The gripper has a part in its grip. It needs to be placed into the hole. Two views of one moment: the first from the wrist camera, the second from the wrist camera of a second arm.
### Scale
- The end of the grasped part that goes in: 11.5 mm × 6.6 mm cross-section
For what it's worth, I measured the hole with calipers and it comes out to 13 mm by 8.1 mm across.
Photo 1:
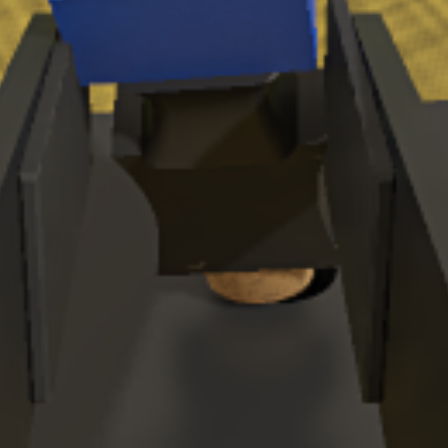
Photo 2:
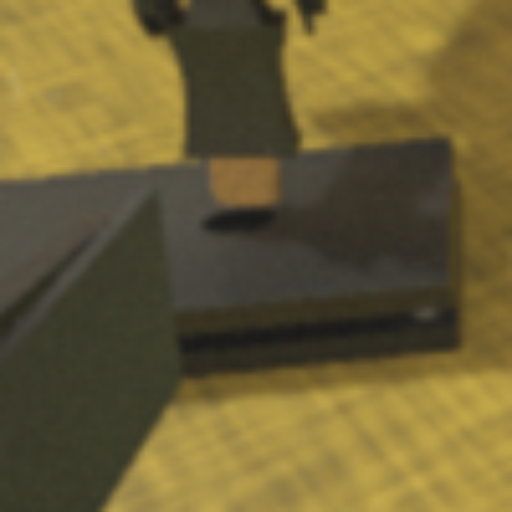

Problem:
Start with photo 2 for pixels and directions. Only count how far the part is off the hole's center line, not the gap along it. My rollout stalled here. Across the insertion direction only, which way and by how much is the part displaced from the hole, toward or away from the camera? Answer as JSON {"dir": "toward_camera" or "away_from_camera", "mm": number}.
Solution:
{"dir": "away_from_camera", "mm": 1.9}
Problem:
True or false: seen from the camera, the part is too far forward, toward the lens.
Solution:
False
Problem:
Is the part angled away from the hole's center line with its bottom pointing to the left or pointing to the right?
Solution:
Left
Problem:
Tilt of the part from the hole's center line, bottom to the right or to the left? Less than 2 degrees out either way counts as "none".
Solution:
Left
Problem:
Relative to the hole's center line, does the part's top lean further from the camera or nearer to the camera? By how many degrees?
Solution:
Further, 4.8 degrees
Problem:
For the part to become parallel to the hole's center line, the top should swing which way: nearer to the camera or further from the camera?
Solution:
Nearer
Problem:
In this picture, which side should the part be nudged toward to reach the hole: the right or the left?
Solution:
It should be nudged toward the left.
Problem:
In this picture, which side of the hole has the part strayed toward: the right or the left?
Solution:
It has strayed toward the right.
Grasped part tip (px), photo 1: [260, 276]
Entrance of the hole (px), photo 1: [278, 272]
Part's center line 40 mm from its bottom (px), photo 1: [207, 63]
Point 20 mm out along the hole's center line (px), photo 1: [275, 161]
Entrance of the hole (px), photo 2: [239, 220]
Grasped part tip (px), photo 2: [248, 197]
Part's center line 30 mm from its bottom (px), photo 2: [228, 31]
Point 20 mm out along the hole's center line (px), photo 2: [212, 119]
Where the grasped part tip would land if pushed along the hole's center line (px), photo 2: [252, 211]
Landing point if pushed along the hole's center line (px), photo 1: [261, 291]
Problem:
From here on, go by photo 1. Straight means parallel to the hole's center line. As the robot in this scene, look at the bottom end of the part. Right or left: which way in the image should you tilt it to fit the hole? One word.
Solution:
left
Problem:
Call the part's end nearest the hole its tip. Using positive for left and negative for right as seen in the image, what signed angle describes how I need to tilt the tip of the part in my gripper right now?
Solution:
5.4°
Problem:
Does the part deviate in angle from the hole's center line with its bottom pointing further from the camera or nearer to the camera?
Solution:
Further
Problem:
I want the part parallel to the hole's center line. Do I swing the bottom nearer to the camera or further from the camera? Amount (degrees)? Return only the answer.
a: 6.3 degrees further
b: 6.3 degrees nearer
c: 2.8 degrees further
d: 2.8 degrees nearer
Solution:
b
